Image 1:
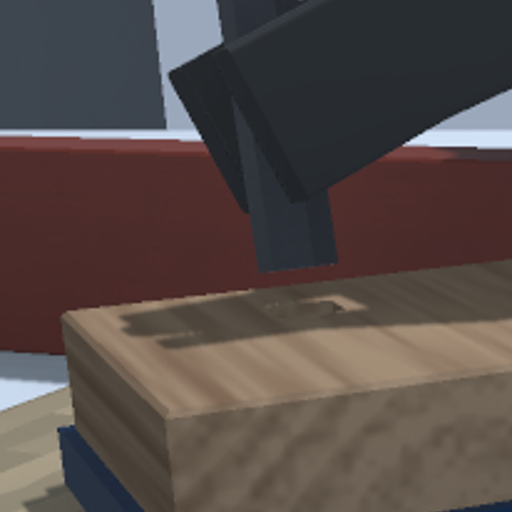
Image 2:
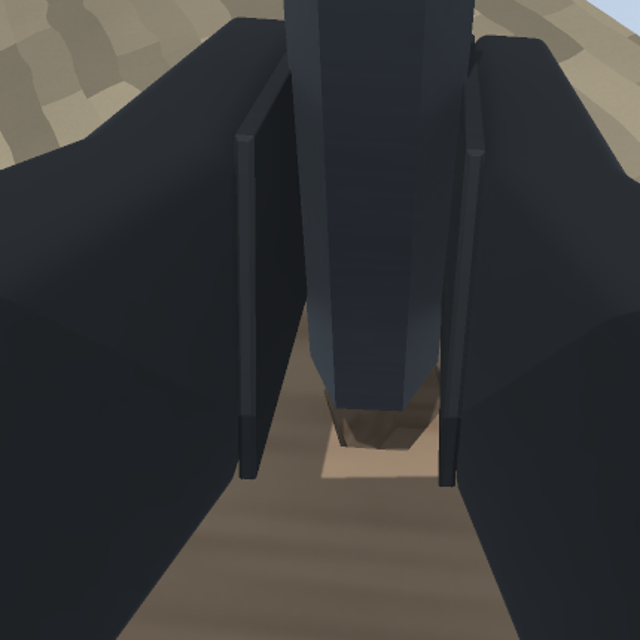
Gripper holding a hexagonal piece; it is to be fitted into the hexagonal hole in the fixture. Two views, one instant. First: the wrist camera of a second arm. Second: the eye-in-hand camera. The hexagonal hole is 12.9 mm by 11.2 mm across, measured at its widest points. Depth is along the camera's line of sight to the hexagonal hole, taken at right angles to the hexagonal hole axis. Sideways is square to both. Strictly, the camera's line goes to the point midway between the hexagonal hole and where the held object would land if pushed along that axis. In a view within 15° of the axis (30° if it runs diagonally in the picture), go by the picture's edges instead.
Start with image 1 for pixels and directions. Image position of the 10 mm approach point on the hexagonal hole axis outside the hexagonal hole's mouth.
[296, 241]
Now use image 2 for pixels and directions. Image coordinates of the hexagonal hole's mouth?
[386, 394]
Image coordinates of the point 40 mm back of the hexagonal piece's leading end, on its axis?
[379, 12]
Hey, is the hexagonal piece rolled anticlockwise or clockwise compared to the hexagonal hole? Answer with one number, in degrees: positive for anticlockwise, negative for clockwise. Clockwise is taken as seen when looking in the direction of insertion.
8
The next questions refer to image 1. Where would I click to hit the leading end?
[298, 268]
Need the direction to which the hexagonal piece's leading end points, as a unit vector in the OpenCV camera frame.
[0.12, 0.98, 0.18]
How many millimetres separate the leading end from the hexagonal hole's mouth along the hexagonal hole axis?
6 mm
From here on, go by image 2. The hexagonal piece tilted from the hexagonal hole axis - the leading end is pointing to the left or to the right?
left
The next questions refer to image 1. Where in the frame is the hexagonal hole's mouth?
[302, 309]
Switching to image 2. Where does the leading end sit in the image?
[374, 358]
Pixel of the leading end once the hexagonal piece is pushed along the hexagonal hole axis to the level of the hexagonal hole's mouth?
[386, 393]
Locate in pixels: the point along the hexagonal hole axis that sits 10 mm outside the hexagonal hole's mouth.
[365, 335]
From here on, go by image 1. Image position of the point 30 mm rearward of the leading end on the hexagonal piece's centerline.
[266, 59]
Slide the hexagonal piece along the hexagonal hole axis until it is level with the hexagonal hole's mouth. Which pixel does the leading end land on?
[302, 309]
